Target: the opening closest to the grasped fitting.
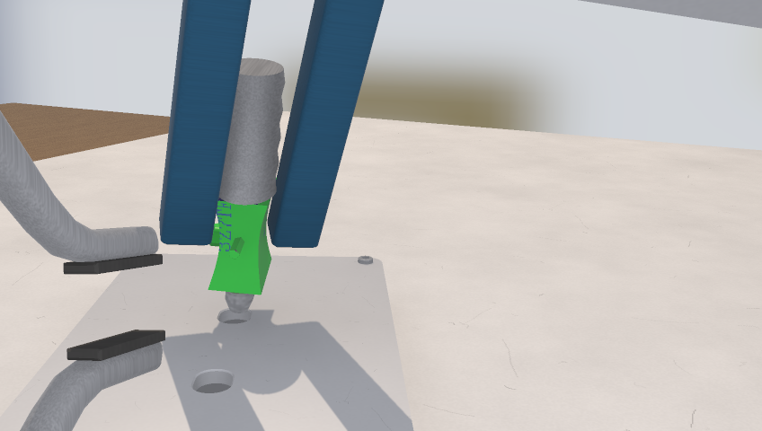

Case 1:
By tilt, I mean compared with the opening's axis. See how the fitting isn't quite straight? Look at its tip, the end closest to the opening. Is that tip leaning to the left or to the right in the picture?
Left
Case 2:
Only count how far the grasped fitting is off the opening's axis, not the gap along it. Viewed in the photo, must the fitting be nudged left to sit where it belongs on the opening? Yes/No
Yes
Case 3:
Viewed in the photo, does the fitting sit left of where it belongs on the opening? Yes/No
No
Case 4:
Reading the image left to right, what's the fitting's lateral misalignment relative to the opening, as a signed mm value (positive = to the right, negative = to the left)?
+1.2 mm
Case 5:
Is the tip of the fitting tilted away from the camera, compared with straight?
Yes
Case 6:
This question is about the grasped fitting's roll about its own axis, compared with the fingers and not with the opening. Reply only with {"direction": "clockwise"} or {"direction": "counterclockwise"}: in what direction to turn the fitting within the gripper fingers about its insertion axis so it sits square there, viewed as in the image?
{"direction": "counterclockwise"}
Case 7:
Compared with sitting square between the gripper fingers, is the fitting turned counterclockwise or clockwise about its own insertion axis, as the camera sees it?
Clockwise
